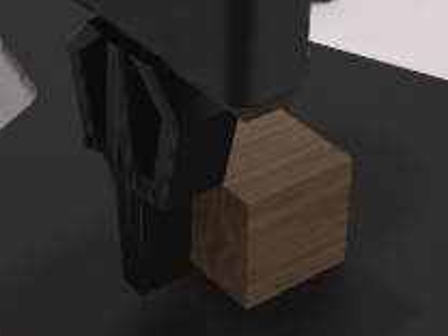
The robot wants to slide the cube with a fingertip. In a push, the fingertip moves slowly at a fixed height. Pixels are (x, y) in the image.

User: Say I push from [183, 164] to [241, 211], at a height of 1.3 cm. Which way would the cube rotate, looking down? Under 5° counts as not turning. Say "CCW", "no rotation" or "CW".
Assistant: no rotation

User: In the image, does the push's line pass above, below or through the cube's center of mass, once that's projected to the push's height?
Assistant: Through it

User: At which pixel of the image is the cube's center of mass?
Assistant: [258, 202]

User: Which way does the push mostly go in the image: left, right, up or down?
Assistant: right
